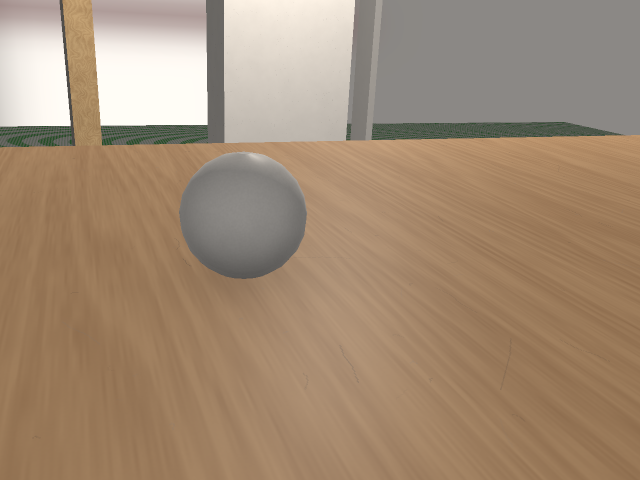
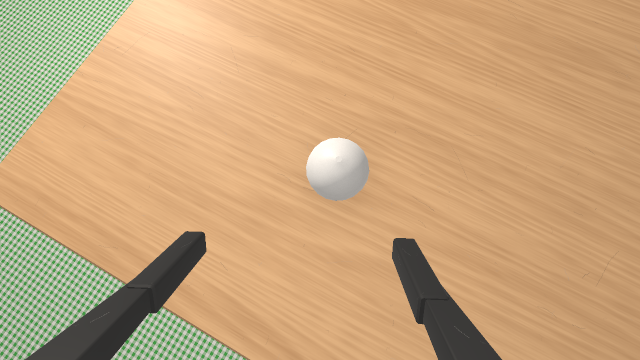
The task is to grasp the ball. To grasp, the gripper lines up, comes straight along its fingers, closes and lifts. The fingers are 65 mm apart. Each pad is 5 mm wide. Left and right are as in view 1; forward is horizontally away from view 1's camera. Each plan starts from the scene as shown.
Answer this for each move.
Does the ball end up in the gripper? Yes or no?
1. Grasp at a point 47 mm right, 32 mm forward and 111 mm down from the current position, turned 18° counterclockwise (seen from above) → Yes
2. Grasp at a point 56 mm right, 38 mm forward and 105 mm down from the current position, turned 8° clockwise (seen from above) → Yes
